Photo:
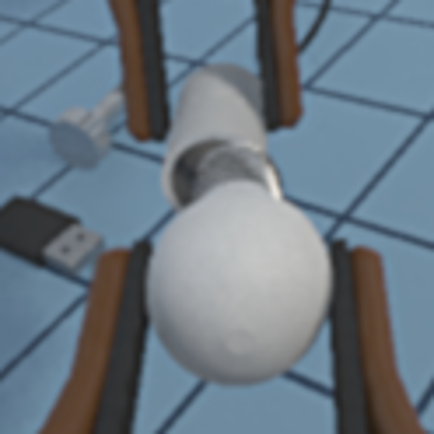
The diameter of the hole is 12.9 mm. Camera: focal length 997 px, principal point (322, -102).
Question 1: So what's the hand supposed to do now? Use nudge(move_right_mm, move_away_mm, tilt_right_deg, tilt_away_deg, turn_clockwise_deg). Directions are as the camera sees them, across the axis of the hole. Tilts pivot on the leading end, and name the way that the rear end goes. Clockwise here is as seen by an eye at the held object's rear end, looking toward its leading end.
nudge(-3.4, 5.2, -2, 3, 0)

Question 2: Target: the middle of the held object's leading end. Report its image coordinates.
(237, 181)

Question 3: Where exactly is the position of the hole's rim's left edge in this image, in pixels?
(169, 176)

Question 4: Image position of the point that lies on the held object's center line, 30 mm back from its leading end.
(240, 310)

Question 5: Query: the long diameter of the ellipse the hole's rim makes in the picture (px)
88 px

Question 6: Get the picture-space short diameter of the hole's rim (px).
79 px

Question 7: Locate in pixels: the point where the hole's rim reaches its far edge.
(210, 218)

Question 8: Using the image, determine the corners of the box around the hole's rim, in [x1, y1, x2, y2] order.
[169, 138, 258, 218]

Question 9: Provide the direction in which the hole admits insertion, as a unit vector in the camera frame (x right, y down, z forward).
[-0.05, -0.23, 0.97]

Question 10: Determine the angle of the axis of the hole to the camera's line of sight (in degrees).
29°

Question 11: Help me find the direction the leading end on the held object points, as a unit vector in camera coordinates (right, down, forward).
[-0.09, -0.18, 0.98]

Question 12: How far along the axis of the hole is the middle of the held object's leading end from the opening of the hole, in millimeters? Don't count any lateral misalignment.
9.4 mm

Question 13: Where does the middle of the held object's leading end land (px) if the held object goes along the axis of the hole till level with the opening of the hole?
(240, 148)
